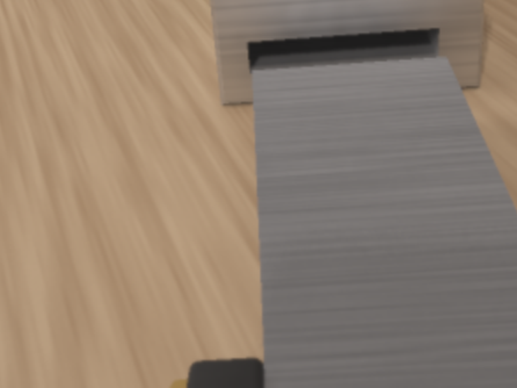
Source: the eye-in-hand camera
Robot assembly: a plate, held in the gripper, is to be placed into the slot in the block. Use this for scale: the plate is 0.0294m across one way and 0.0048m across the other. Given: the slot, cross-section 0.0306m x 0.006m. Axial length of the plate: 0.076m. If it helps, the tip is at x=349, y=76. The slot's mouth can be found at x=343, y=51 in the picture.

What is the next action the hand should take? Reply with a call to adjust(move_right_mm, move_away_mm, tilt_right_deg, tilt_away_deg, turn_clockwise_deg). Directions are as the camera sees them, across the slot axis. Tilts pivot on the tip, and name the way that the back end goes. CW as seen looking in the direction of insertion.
adjust(0.0, -0.3, 0, 0, 0)

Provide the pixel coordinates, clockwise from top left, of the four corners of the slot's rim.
x=246, y=41, x=439, y=27, x=438, y=60, x=249, y=73

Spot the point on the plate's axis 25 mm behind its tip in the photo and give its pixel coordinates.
x=374, y=182

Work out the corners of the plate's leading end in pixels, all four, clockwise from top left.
x=251, y=70, x=446, y=56, x=445, y=83, x=254, y=96

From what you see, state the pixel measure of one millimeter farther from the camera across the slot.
5.4

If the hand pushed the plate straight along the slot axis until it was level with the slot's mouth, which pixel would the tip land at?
x=343, y=52

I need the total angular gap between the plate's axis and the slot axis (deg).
0
